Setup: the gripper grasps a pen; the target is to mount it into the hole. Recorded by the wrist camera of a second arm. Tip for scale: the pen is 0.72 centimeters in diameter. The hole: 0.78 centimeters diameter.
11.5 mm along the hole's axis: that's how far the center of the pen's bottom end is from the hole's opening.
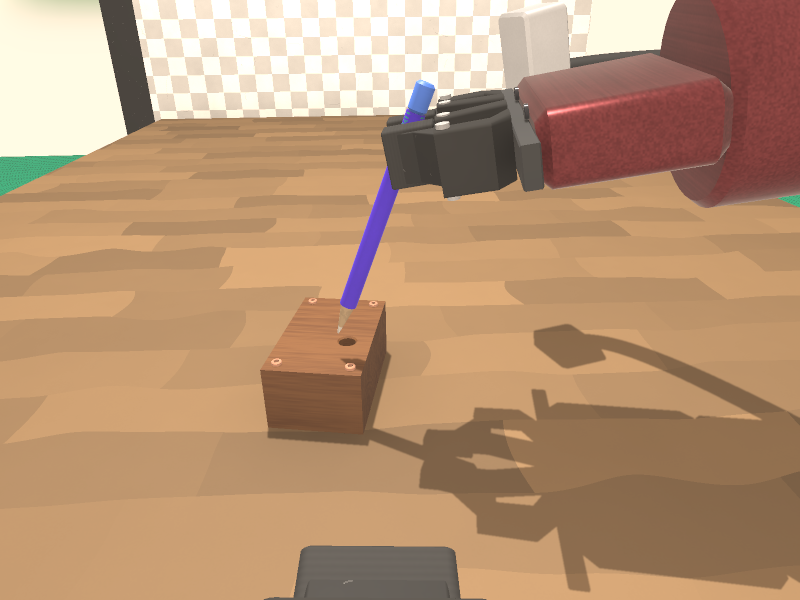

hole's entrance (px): (347, 341)
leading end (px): (338, 332)

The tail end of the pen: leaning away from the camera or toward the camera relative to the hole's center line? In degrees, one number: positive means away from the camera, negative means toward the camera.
-4

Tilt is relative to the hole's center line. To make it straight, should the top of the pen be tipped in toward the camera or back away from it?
It should be tipped 4 degrees back away from the camera.

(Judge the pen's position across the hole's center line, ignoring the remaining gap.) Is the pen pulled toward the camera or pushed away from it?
pulled

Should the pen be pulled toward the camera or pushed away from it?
pushed
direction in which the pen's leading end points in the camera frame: [-0.33, 0.84, 0.43]
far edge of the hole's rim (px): (347, 336)

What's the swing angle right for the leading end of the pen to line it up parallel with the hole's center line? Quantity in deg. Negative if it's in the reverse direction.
20

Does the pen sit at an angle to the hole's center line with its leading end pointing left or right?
left
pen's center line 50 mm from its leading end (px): (374, 229)
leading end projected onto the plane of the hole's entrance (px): (339, 355)

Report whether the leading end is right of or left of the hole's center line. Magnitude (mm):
left, 4 mm

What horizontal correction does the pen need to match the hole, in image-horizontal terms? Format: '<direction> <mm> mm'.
right 4 mm
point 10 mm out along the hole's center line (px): (346, 321)
